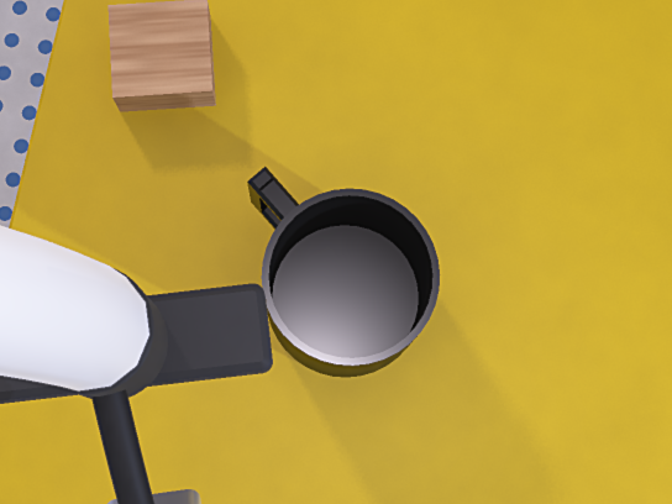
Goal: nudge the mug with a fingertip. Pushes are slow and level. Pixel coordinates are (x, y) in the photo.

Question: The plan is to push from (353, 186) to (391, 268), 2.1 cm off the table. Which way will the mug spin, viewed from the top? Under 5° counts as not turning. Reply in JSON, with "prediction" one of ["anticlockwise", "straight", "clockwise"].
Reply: {"prediction": "clockwise"}

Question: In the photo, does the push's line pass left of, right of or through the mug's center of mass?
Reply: Right of it

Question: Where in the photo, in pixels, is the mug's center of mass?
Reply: (339, 281)

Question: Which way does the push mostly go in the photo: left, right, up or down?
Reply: down
